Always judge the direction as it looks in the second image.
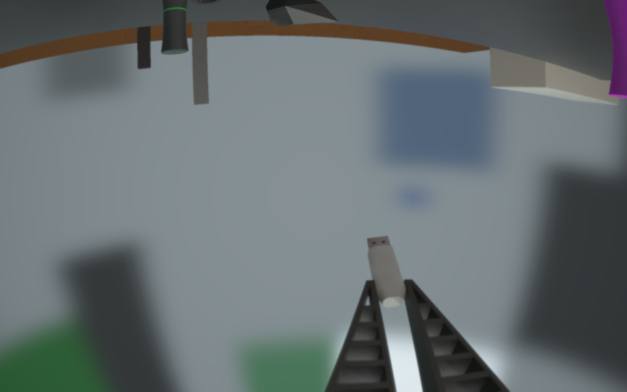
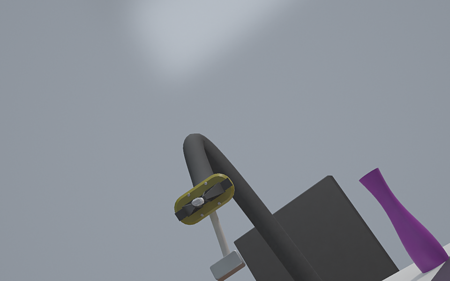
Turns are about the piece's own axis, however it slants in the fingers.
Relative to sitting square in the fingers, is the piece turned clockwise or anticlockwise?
clockwise
